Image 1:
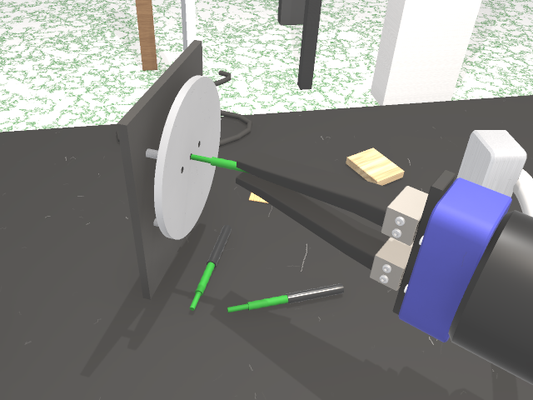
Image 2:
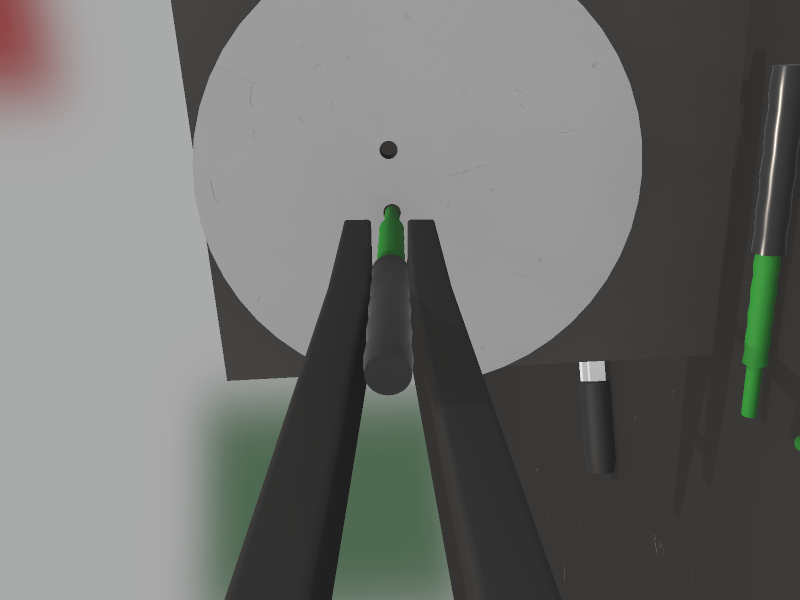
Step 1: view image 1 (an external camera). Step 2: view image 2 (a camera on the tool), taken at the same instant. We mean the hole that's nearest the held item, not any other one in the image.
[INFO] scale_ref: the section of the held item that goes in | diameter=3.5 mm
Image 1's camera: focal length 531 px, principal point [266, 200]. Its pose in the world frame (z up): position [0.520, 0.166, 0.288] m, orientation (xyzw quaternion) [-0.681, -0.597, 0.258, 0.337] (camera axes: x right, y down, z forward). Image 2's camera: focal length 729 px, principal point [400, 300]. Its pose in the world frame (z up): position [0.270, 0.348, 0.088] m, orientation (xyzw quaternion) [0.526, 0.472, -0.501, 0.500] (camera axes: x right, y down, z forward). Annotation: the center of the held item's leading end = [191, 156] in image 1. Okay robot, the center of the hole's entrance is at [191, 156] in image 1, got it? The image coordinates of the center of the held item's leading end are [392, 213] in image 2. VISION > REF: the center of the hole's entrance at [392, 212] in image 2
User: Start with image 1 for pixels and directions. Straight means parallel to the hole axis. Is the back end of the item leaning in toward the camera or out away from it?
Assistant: toward
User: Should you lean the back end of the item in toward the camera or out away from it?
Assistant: away
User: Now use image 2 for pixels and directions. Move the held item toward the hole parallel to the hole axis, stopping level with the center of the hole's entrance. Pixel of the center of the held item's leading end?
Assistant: [392, 212]
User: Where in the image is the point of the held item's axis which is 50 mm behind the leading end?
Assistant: [390, 288]
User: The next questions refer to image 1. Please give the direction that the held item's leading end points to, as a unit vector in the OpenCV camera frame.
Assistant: [-0.96, -0.21, 0.20]
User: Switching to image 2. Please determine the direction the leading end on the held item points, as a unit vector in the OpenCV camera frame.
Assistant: [0.00, -0.38, 0.92]
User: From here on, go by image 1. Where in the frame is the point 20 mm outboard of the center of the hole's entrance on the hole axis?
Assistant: [220, 162]
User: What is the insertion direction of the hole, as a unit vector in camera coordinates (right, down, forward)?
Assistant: [-0.97, -0.20, 0.16]
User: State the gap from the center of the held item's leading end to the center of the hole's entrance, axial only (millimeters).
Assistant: 0 mm
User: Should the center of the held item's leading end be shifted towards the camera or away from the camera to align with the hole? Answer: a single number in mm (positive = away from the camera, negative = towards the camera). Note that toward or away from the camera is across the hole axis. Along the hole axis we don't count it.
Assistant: 0
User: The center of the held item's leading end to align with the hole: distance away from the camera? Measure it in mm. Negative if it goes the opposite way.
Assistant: 0
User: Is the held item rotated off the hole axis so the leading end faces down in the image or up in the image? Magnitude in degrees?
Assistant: Up, 1 deg
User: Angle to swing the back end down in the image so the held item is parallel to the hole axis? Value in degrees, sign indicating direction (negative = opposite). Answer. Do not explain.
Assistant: -1
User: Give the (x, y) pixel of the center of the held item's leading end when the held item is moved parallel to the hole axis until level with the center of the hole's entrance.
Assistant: [191, 156]
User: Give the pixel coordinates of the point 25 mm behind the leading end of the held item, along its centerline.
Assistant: [228, 164]
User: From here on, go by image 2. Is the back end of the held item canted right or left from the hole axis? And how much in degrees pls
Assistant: Left, 1 deg
